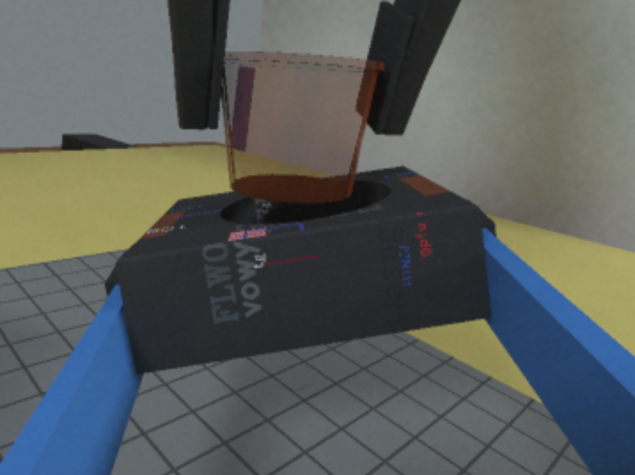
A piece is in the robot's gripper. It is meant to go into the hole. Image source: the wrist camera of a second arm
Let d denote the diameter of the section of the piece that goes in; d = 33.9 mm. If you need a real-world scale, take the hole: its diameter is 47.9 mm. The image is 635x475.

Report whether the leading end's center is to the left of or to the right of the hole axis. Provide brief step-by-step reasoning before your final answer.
Leading end at (290, 188), hole at (305, 199)
Gap along the axis ≈ 3.6 mm
Pushed straight in, it lands at (292, 200)
Its miss has a component of 12.5 px to the left
Scale that way ≈ 3.56 px/mm
Offset = 12.5 / 3.56 = 3.5 mm
Final answer: Left
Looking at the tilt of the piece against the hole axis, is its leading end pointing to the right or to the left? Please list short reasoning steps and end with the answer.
Leading end at (290, 188)
30 mm back along its center line: (297, 80)
If it were straight, that would be at (274, 81)
The difference has a component of 22.1 px to the right
At about 3.66 px/mm, that's 22.1 / 3.66 = 6.0 mm
Its tail end leans asin(6.0 / 30) = 12° that way, so its leading end points to the left
Final answer: Left
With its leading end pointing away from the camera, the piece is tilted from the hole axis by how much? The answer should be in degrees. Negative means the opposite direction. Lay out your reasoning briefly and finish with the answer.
If it were straight, the piece would be seen about 80° from end-on
It's seen about 78° from end-on
Its tail end leans 80 - 78 = 2° nearer to the camera, so its leading end points further from the camera
Final answer: +2
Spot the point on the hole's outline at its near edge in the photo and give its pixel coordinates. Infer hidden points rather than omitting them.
(309, 220)
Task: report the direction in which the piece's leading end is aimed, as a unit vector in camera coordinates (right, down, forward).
[-0.06, 0.99, 0.13]
